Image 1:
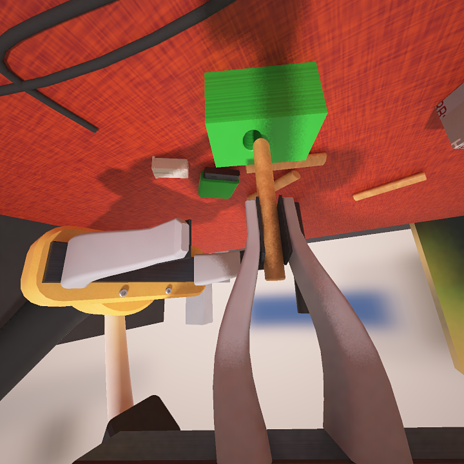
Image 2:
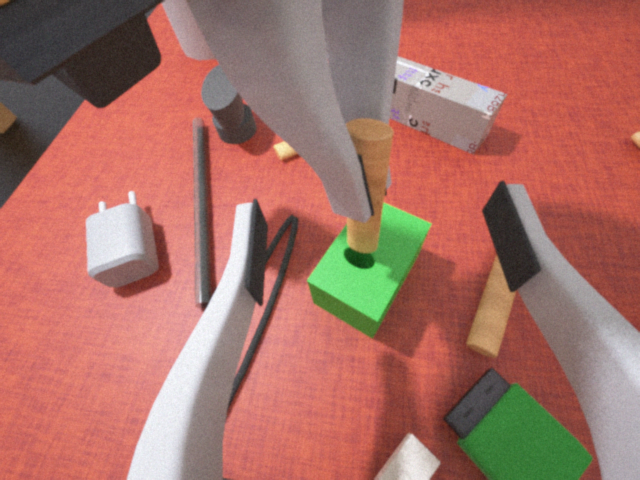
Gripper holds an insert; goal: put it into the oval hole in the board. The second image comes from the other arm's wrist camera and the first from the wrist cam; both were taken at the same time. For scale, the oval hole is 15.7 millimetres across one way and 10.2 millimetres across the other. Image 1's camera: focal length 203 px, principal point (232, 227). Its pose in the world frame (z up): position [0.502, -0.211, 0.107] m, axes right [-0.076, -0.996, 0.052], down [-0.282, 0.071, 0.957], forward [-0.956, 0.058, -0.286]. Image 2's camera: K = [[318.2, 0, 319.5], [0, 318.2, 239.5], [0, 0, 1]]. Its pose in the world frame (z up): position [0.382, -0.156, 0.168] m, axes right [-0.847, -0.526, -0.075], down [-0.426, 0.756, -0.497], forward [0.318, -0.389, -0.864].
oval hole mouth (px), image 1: (252, 141)
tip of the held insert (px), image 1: (261, 146)
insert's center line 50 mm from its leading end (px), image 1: (271, 239)
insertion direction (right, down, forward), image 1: [-0.05, -0.96, 0.29]
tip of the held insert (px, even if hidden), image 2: (362, 244)
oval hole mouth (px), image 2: (359, 257)
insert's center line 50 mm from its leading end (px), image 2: (366, 171)
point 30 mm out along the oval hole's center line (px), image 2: (361, 222)
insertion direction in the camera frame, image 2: [0.08, 0.50, 0.86]
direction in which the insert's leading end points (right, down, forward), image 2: [0.09, 0.50, 0.86]
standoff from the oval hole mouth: 4.5 mm
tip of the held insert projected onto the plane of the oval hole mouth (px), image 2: (361, 249)
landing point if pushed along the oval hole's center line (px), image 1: (260, 139)
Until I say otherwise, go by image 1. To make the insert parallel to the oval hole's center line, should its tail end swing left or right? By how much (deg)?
0°
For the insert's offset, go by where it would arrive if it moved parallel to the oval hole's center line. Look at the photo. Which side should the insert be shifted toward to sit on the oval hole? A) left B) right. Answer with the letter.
A
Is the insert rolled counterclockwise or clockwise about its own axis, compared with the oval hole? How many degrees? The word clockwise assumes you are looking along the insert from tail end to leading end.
counterclockwise, 13°
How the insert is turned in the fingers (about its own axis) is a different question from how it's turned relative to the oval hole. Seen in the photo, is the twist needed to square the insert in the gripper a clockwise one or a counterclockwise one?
It's a clockwise twist.
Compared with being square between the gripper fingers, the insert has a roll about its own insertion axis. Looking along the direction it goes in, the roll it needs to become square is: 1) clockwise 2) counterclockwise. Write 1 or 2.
1
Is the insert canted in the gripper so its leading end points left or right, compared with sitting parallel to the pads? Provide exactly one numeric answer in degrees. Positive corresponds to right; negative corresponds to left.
0
